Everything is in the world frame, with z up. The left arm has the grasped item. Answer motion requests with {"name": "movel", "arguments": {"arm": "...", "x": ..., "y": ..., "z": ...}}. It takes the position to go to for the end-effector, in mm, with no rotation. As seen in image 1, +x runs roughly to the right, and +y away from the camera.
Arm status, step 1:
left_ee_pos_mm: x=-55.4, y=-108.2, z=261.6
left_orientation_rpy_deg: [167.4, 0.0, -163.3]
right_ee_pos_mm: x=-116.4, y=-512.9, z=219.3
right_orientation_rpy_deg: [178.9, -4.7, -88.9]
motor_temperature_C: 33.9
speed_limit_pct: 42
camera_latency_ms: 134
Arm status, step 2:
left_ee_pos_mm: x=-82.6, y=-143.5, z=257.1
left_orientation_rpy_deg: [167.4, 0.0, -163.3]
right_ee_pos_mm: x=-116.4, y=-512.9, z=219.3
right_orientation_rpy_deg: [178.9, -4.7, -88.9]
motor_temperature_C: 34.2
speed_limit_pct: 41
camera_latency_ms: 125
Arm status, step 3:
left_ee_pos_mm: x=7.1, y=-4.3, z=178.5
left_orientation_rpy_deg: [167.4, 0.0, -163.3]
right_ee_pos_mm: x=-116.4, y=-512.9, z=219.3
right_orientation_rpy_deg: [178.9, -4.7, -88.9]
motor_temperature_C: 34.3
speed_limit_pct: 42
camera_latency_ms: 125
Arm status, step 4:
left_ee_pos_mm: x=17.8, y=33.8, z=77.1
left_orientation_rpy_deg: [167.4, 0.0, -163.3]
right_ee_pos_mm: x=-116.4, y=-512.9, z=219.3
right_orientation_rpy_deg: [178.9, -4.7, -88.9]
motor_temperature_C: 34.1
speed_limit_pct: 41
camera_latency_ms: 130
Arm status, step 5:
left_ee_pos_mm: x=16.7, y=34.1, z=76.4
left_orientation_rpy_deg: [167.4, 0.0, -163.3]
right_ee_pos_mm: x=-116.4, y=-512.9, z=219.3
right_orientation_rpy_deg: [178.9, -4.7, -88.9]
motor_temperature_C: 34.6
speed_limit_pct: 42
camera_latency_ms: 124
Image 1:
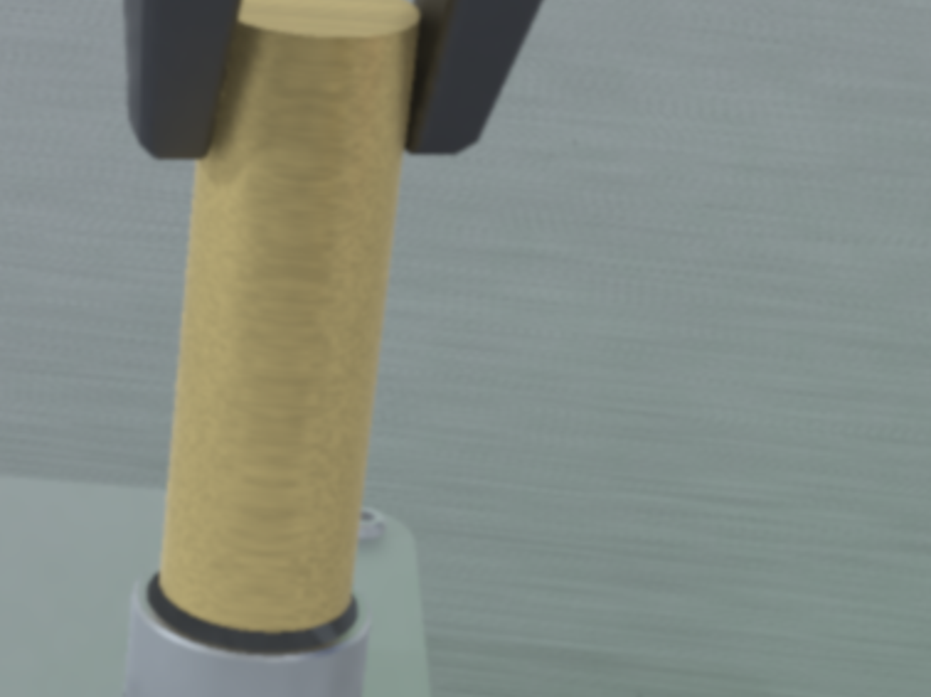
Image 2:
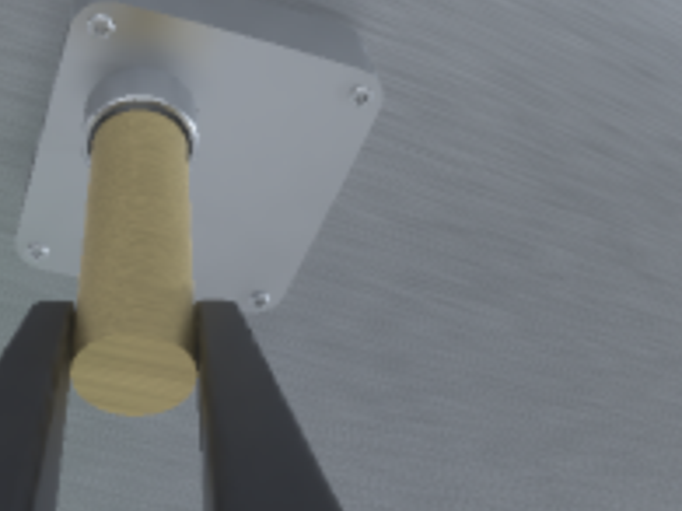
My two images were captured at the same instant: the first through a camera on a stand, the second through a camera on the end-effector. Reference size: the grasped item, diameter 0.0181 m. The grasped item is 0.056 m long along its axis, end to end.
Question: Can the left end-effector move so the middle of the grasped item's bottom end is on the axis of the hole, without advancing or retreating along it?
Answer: {"name": "movel", "arguments": {"arm": "left", "x": 16.6, "y": 34.6, "z": 76.4}}
